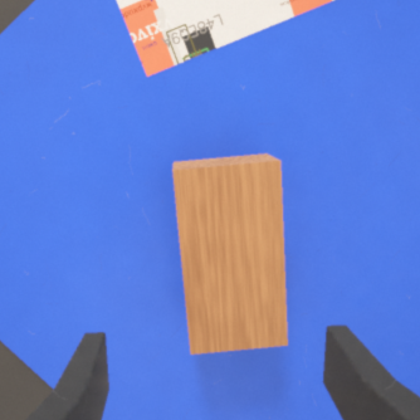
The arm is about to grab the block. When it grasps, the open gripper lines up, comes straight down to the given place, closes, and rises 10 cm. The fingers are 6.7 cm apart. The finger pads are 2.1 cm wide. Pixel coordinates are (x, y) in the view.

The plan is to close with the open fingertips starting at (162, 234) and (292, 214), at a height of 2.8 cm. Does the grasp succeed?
Yes
